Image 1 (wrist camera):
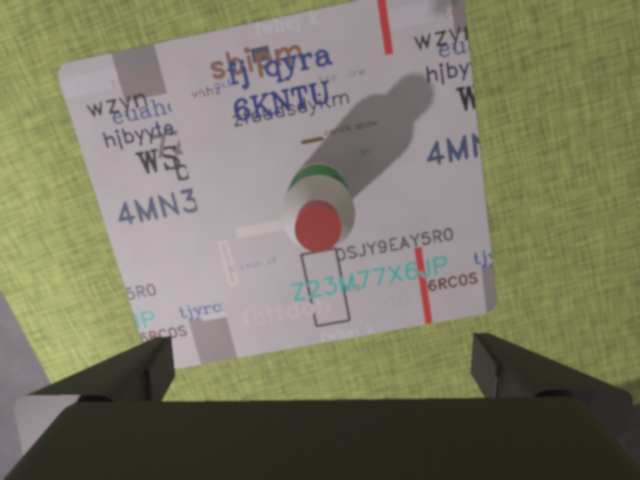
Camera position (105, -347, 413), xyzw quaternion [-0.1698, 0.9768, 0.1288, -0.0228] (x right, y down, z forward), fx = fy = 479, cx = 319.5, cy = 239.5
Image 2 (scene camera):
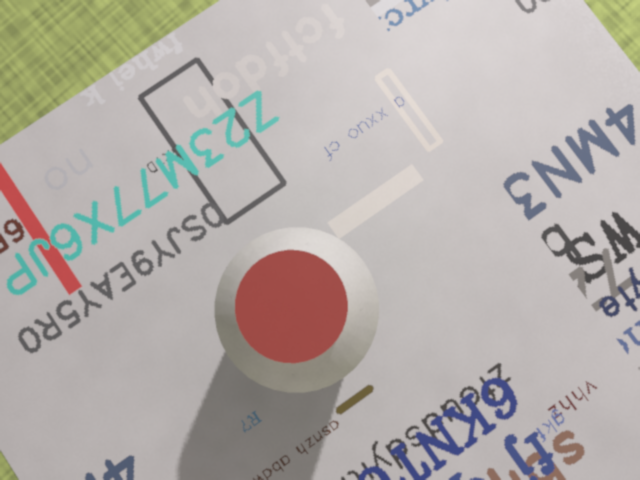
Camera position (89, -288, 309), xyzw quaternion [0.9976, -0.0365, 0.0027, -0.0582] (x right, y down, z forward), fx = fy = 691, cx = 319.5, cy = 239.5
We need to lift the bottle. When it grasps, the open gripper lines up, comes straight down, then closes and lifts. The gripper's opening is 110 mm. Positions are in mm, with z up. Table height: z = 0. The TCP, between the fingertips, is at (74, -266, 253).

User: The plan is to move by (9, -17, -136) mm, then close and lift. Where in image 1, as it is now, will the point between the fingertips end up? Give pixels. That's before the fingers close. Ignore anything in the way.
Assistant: (316, 222)

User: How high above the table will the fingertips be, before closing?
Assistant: 117 mm

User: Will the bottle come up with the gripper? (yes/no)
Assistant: yes

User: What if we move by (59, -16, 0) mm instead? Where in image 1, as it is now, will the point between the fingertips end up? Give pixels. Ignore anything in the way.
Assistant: (180, 265)

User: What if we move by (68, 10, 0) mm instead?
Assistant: (135, 319)
